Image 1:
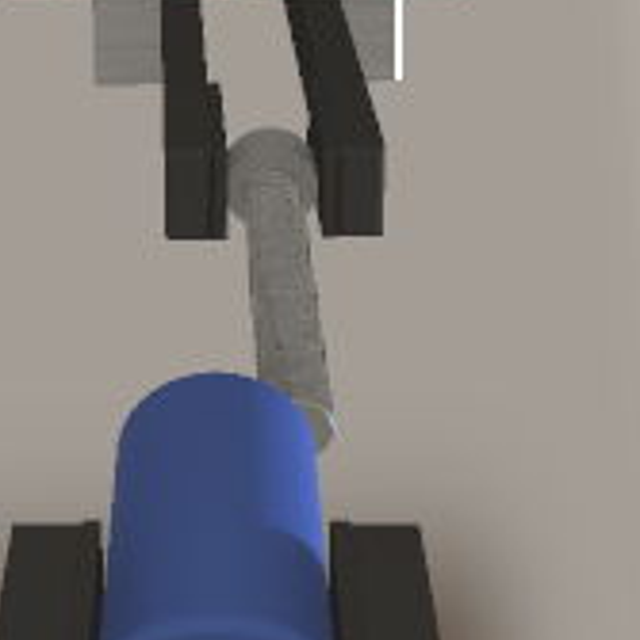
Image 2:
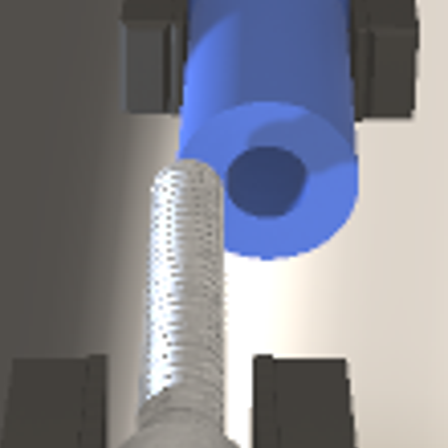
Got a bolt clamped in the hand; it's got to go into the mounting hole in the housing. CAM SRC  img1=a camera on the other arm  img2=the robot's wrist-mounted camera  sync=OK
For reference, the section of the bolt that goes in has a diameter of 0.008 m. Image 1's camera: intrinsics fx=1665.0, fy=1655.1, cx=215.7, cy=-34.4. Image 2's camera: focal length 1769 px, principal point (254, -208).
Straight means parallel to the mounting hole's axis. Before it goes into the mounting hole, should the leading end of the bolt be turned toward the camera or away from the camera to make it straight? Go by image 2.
toward
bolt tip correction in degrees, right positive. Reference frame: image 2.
1.6
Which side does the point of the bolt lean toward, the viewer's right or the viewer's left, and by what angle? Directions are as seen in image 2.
The viewer's left, 1.6°
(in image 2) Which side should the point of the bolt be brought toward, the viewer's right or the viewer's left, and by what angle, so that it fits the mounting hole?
The viewer's right, 1.6°
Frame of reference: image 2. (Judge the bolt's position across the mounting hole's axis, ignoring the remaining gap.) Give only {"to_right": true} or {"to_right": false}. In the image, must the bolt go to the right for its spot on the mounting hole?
{"to_right": true}
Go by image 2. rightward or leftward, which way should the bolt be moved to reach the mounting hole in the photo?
rightward
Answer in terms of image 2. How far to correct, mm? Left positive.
-9 mm
